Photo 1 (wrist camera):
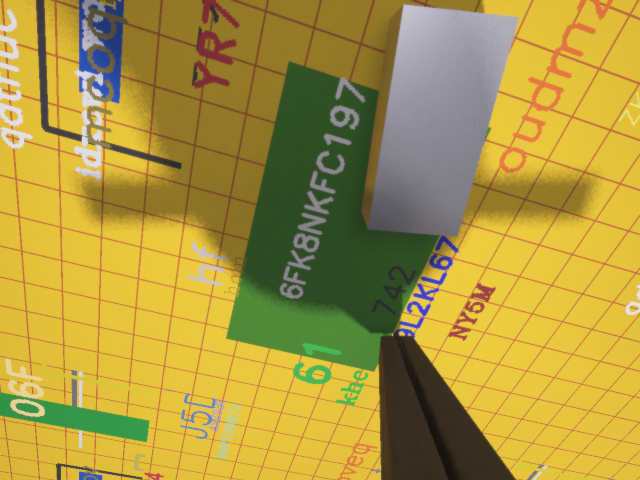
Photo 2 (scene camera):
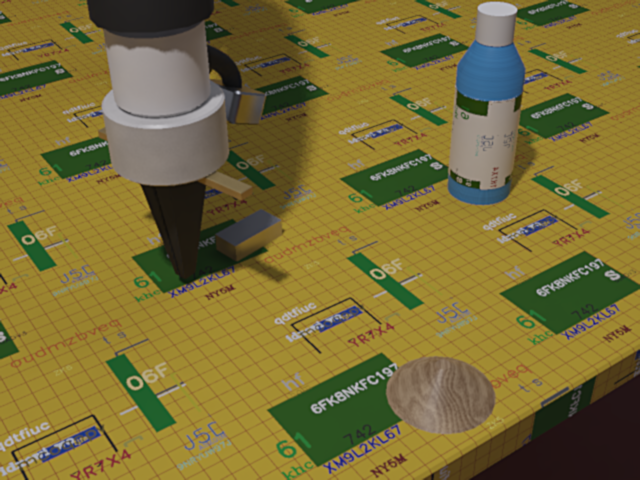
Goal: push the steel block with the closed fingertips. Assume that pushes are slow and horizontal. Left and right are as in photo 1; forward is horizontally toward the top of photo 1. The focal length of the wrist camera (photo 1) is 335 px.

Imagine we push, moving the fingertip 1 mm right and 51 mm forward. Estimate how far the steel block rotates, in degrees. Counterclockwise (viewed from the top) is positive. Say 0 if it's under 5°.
0
